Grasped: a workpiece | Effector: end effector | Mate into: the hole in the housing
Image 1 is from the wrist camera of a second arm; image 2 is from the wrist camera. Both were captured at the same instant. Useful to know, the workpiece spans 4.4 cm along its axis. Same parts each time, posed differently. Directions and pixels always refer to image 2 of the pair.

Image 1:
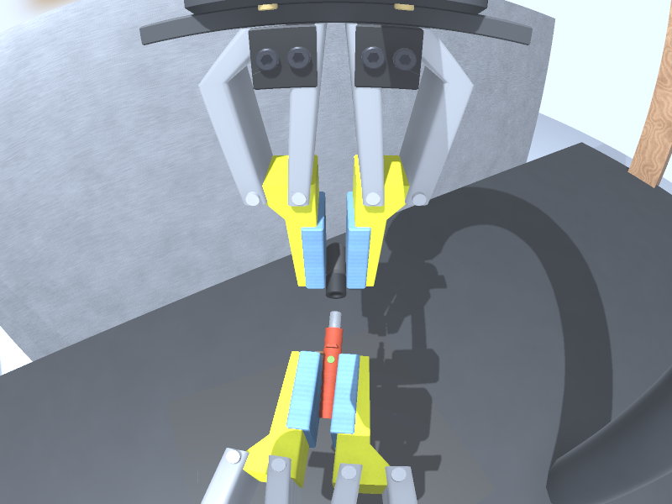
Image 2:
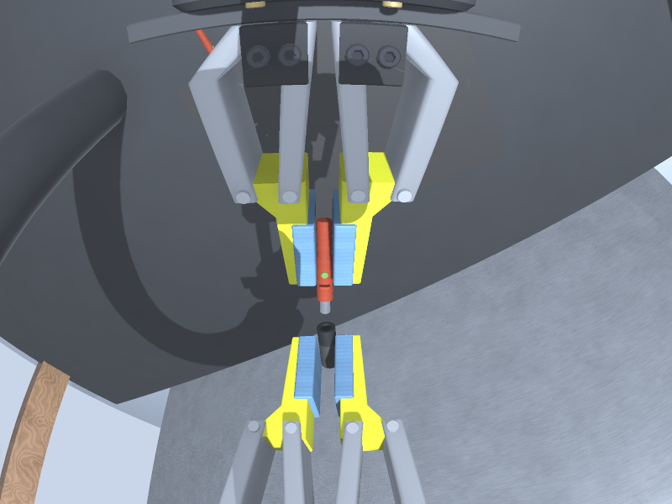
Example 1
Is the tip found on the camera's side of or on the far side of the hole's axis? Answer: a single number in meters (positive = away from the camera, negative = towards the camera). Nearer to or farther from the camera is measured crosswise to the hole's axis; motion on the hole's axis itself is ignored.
0.0031
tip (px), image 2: (325, 311)

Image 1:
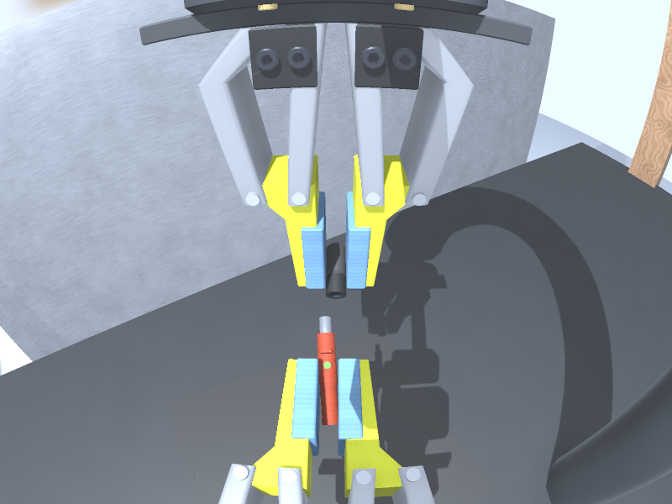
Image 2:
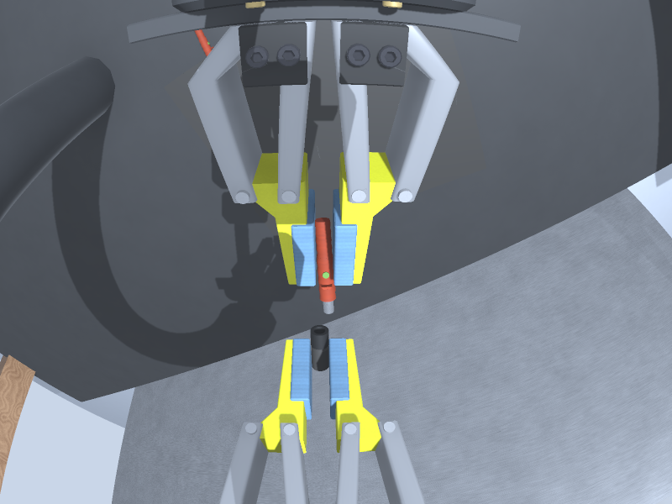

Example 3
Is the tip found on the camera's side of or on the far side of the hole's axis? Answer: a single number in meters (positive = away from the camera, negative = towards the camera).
0.0020
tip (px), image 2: (328, 311)

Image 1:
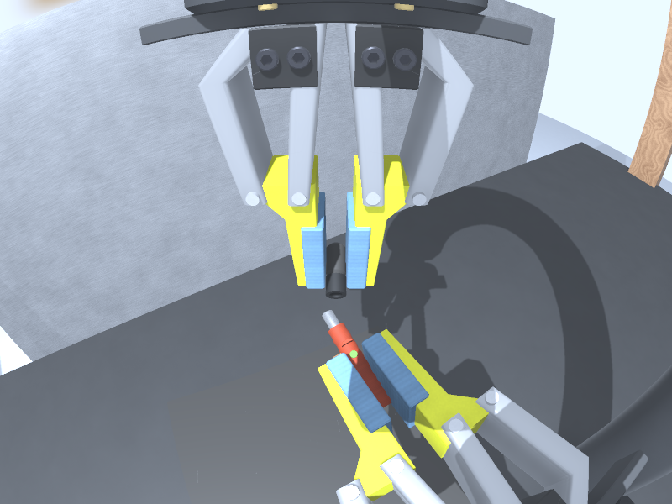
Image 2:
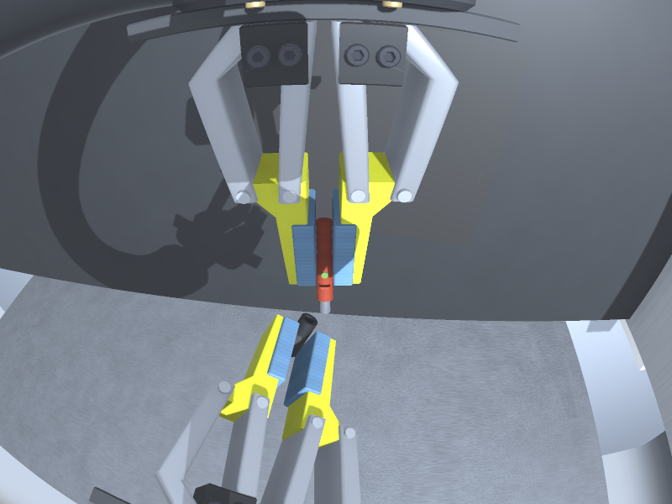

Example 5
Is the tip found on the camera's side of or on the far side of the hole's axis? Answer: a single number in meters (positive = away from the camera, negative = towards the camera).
-0.0006
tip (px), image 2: (325, 311)

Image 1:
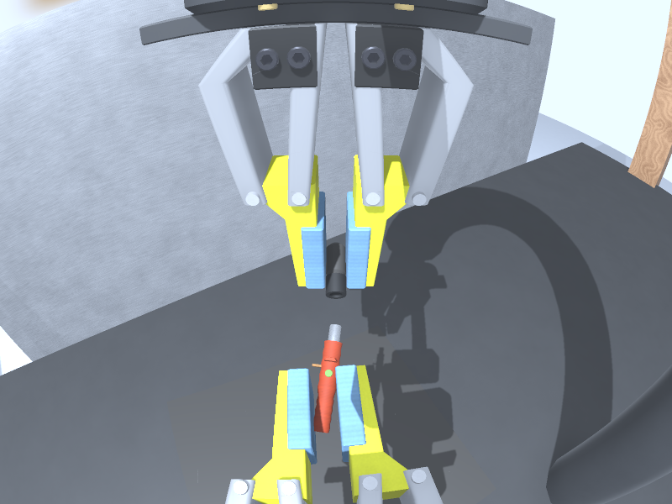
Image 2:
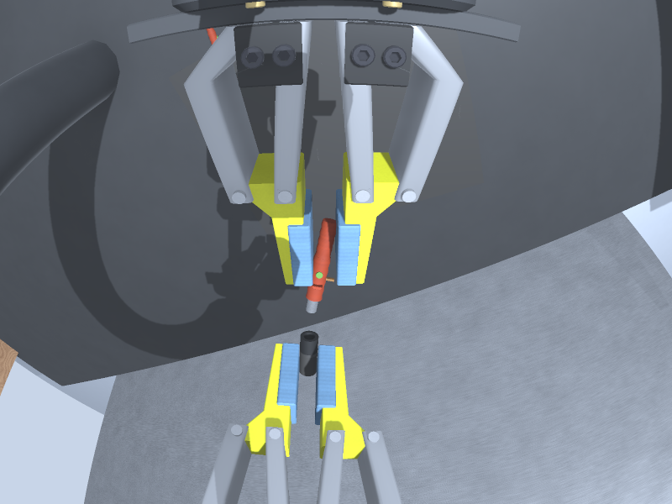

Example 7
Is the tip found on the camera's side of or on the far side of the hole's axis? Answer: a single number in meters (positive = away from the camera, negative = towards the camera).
0.0031
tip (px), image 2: (310, 310)

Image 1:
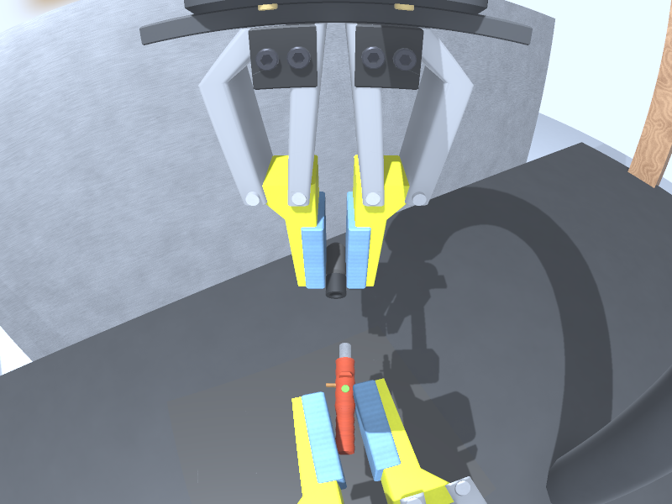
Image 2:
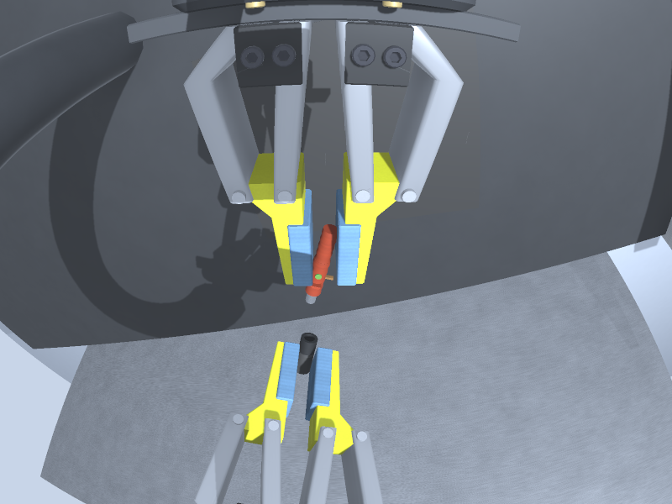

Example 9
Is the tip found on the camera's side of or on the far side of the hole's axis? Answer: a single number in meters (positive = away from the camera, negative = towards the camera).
0.0011
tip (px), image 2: (310, 300)

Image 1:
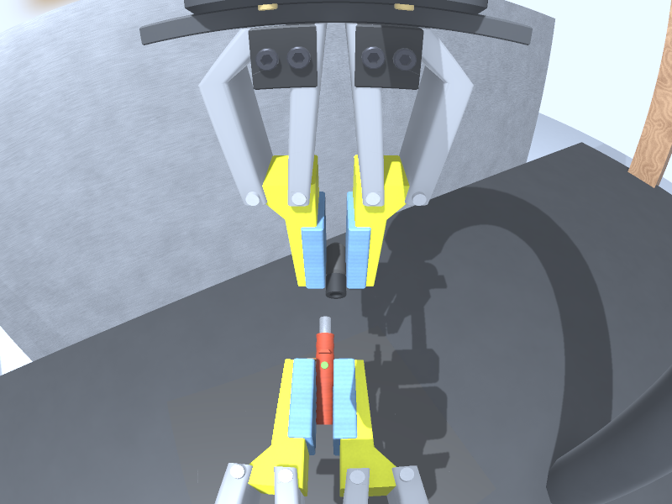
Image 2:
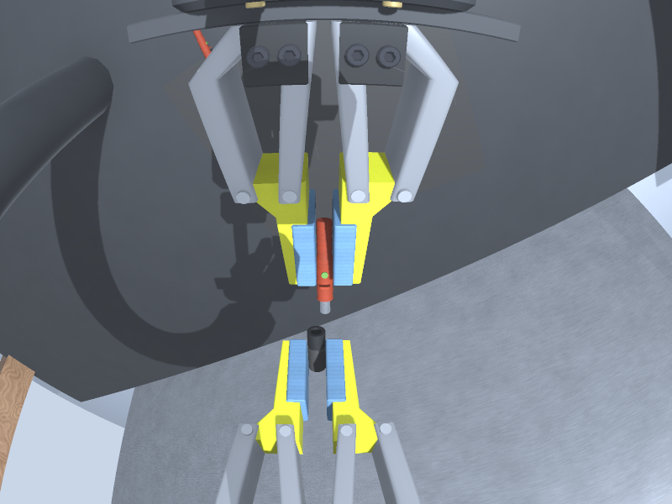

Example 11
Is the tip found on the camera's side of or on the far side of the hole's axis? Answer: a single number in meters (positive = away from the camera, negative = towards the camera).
0.0028
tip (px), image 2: (325, 311)
